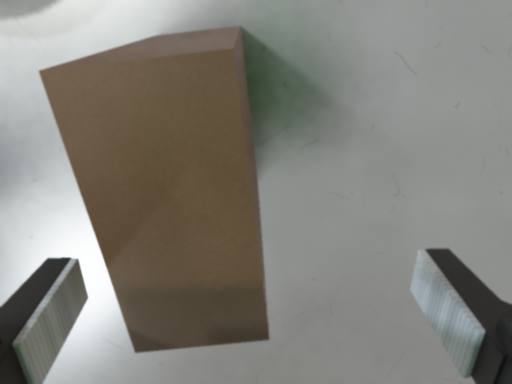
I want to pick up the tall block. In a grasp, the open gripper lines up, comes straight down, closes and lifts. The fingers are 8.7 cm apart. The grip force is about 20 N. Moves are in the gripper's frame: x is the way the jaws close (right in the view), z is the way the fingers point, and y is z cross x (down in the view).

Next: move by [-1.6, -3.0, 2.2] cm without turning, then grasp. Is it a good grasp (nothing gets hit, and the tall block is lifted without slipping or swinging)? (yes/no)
yes
